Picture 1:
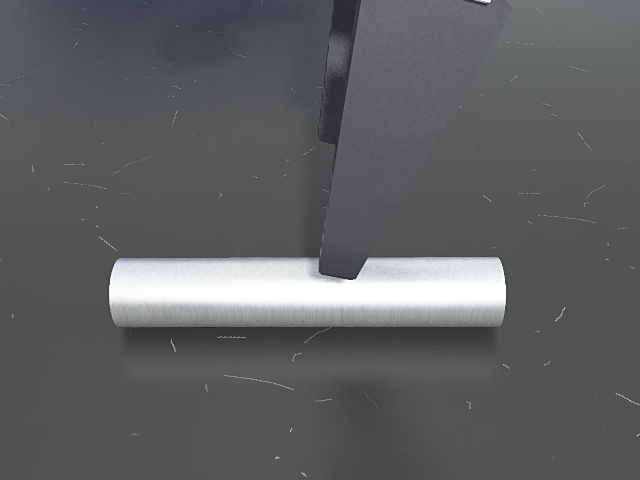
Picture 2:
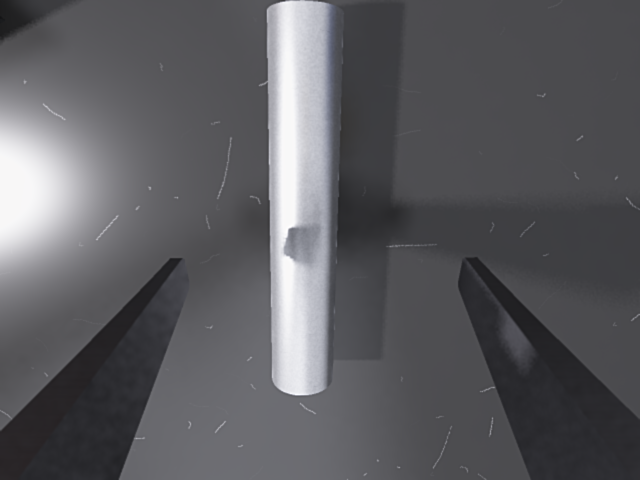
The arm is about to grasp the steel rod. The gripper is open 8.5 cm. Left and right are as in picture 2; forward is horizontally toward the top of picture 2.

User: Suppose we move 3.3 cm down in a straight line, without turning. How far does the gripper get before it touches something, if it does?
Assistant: All the way
